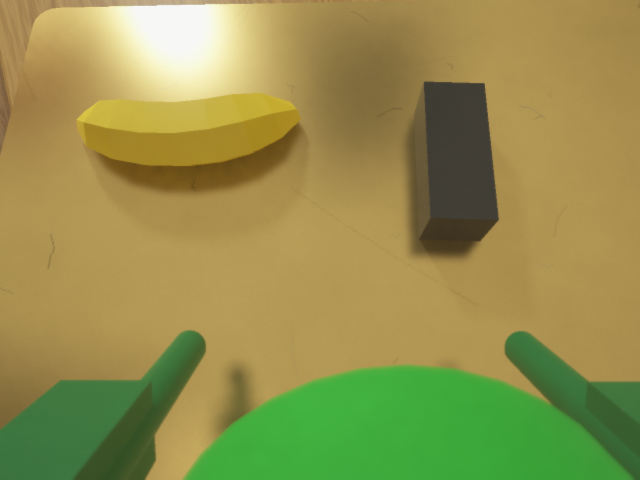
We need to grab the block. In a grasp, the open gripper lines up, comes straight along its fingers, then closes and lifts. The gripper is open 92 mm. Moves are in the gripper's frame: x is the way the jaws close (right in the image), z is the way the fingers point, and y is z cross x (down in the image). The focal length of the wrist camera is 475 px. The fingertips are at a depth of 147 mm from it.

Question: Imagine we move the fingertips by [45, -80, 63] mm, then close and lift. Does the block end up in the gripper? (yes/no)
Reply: no

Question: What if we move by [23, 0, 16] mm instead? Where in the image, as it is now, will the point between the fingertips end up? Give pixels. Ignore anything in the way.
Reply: [419, 329]

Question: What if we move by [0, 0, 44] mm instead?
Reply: [347, 304]
